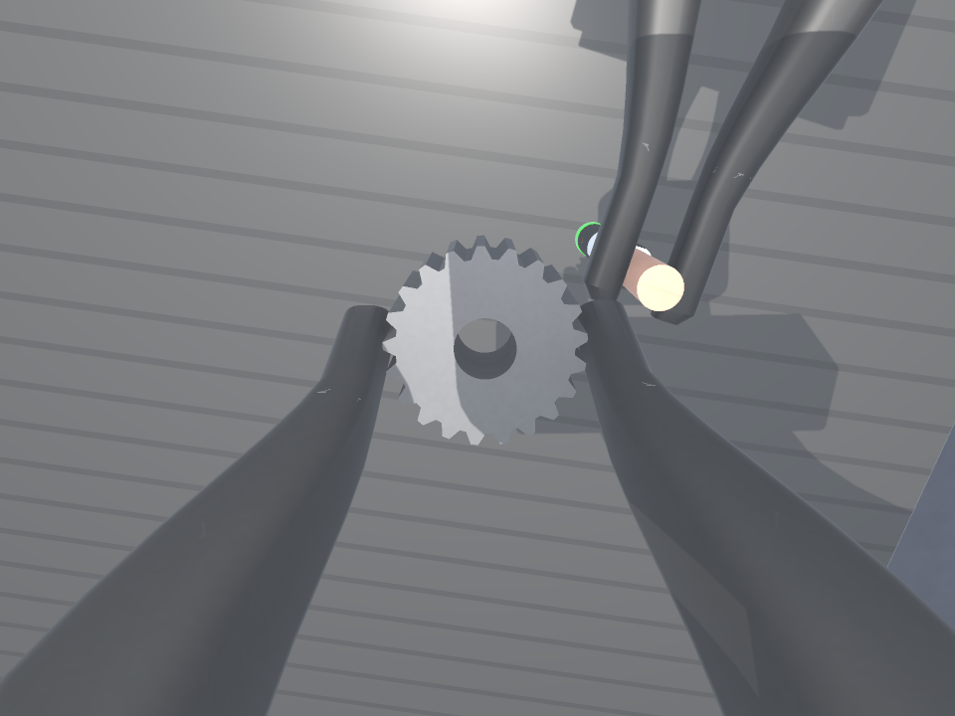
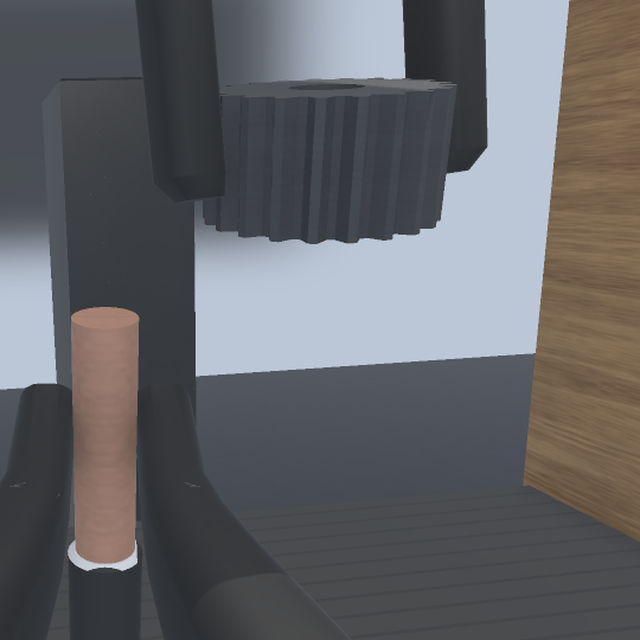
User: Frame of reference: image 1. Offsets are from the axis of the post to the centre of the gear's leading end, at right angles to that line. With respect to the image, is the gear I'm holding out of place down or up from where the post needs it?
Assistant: down

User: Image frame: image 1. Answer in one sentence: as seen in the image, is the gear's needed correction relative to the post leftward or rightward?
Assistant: Its needed correction is rightward.

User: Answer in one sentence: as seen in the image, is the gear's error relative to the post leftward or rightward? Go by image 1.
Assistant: Its error is leftward.

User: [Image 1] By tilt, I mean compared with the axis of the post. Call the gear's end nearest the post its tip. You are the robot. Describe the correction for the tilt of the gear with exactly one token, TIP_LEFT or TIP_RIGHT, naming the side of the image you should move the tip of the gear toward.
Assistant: TIP_RIGHT

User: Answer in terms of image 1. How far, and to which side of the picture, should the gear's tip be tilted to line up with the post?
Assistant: 2° to the right

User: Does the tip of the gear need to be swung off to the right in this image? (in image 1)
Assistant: Yes.
